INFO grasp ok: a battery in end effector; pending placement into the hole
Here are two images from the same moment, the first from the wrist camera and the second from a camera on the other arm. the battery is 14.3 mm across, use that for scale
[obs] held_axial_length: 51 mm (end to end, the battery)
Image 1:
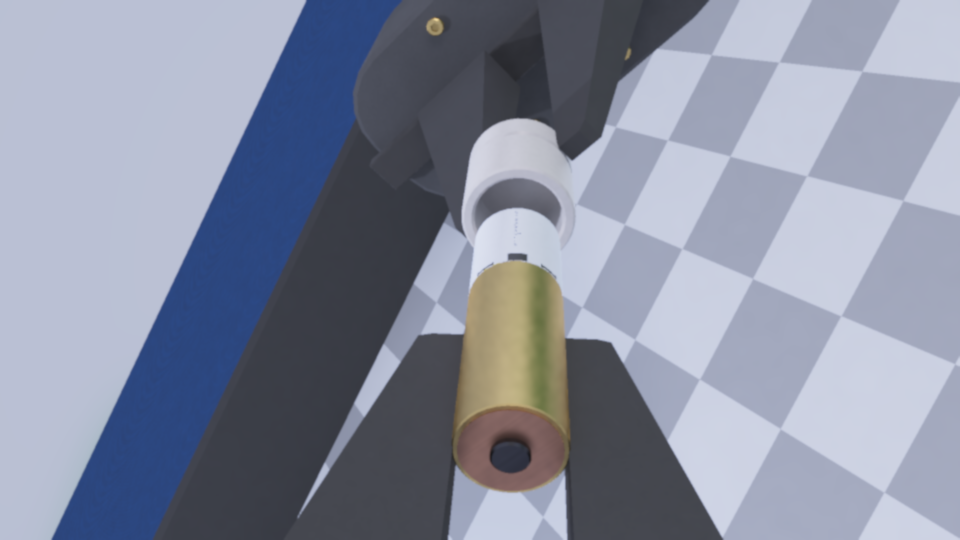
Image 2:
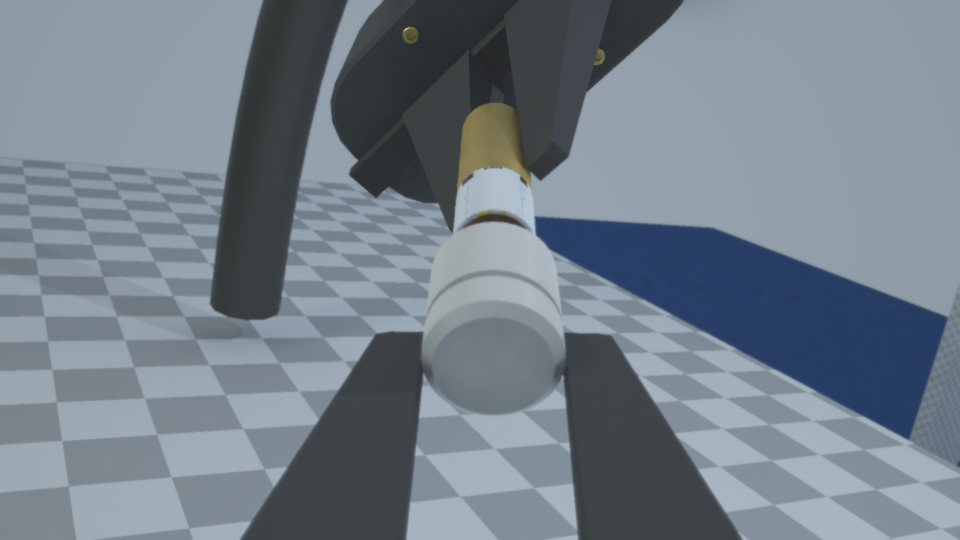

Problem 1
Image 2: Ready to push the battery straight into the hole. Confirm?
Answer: Yes. It's lined up and straight, so slide it straight in.
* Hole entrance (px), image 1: [518, 219]
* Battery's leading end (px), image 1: [517, 245]
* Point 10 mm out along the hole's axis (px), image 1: [517, 247]
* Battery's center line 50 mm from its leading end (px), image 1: [510, 452]
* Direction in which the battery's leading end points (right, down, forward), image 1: [0.05, -0.52, 0.85]
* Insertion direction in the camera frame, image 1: [0.05, -0.52, 0.85]
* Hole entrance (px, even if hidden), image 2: [494, 276]
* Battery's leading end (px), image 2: [494, 247]
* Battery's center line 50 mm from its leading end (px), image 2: [495, 133]
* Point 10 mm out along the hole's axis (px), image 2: [494, 245]
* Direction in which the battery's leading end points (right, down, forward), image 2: [-0.02, 0.52, -0.85]
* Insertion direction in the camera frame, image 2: [-0.02, 0.52, -0.85]
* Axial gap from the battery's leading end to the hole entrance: 9.2 mm
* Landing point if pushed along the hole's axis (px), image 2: [494, 276]
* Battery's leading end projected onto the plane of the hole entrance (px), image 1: [518, 219]
